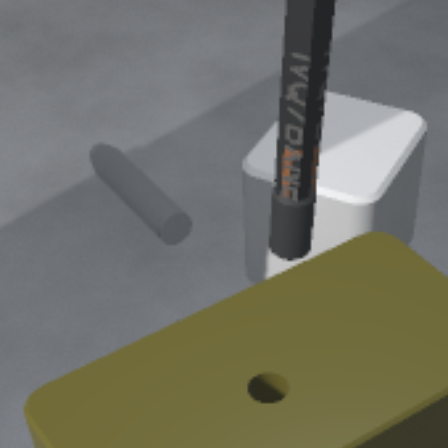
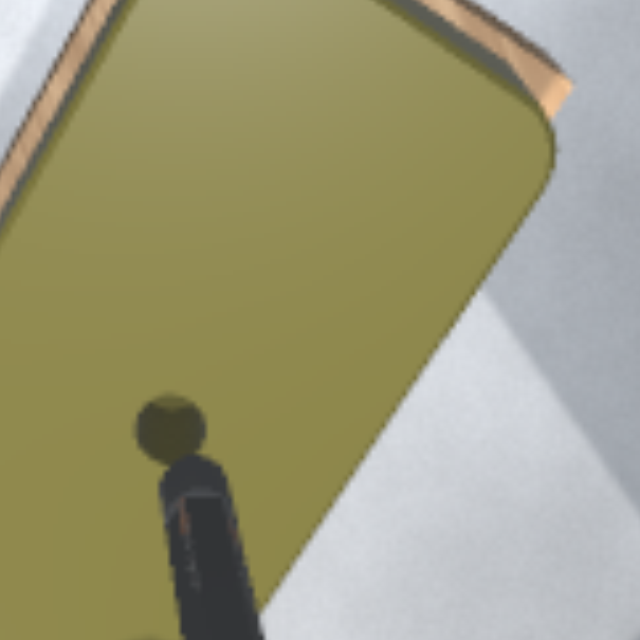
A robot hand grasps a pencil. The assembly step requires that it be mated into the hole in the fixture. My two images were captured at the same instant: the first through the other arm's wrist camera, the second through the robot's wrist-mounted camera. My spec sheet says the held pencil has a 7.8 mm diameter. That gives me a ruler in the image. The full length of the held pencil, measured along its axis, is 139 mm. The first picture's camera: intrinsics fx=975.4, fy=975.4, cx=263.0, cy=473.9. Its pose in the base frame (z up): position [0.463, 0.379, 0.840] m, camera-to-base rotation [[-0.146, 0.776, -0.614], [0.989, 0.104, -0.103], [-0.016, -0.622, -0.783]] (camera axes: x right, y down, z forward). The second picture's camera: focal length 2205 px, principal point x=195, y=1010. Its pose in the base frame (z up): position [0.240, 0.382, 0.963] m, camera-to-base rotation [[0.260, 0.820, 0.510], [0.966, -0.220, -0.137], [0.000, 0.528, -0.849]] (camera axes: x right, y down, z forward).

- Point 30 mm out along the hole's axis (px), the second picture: x=168, y=510
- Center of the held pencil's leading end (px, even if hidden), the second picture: x=193, y=486
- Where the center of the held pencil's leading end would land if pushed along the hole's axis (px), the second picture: x=193, y=396
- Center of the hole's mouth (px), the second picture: x=170, y=430
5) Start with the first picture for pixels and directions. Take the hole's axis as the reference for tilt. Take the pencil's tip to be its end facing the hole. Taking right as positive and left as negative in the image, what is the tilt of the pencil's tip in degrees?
-4°
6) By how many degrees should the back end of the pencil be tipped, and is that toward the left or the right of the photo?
4°, toward the left.
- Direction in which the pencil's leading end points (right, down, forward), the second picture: [-0.06, -0.52, 0.85]
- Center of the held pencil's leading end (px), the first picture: x=289, y=250
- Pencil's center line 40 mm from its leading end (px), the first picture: x=306, y=45
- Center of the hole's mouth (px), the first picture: x=268, y=387
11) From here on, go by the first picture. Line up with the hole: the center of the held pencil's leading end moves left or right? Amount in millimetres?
Left, 4.3 mm
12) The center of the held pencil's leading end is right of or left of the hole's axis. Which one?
Right
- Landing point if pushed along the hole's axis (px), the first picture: x=288, y=378
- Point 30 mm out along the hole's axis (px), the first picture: x=266, y=277
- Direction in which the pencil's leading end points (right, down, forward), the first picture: [-0.05, 0.61, 0.79]
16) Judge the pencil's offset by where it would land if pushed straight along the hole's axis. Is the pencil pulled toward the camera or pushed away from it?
pushed
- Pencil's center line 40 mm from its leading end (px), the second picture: x=219, y=618
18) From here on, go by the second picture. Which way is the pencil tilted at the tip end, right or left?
Left
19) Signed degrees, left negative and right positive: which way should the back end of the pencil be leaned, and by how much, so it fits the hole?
-4°
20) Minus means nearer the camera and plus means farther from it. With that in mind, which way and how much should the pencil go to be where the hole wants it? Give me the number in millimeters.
+4.3 mm
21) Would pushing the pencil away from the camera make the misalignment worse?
No
